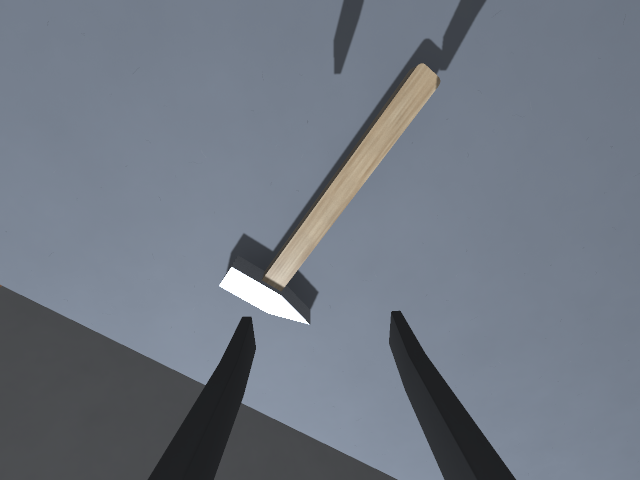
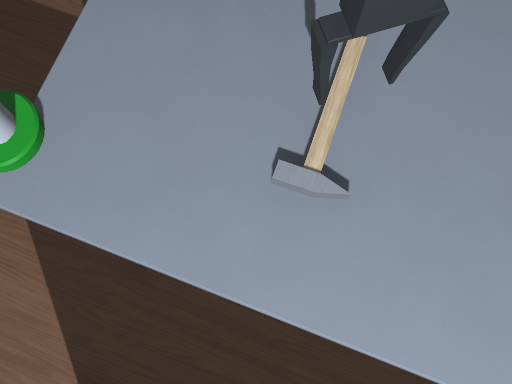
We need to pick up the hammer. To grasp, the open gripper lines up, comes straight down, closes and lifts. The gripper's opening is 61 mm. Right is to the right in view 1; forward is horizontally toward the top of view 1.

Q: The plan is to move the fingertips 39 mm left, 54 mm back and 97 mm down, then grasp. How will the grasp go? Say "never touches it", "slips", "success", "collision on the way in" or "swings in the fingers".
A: never touches it

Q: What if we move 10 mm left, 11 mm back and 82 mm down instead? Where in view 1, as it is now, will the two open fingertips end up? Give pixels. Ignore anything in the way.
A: (263, 268) and (347, 265)

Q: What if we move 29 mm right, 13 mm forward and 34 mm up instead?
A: (320, 370) and (507, 362)

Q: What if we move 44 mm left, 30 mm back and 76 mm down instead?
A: (216, 296) and (300, 293)

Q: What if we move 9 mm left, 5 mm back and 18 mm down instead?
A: (242, 317) and (362, 313)
